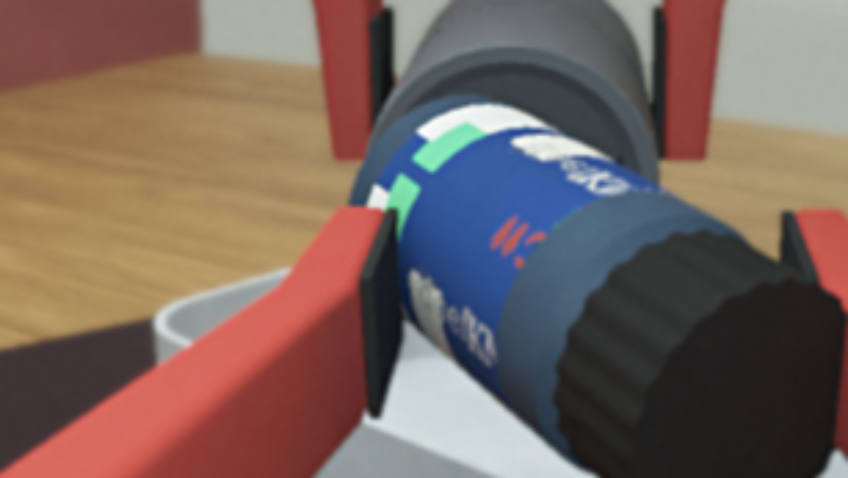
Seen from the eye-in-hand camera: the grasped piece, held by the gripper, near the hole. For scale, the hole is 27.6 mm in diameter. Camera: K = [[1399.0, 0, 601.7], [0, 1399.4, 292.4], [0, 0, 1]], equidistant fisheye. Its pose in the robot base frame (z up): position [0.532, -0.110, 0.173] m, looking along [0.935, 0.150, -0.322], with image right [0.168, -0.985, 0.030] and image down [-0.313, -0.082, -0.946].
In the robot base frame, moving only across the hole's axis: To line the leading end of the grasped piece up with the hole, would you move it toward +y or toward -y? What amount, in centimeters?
0.7 cm -y

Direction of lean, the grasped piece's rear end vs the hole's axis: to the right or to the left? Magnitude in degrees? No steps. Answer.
32 degrees right

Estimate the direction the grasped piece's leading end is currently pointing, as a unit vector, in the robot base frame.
[0.73, 0.68, 0.09]

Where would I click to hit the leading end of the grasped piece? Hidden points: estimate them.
[444, 201]

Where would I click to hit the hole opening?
[510, 190]

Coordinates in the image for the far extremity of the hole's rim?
[485, 292]

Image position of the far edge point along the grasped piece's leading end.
[428, 291]

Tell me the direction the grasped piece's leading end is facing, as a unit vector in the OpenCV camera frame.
[-0.54, -0.37, 0.76]

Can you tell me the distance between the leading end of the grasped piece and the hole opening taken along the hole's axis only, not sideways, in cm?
0.6

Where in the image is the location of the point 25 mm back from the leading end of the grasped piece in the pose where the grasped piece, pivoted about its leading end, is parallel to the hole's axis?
[420, 282]

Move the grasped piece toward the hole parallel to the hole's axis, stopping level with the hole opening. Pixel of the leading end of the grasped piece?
[449, 184]
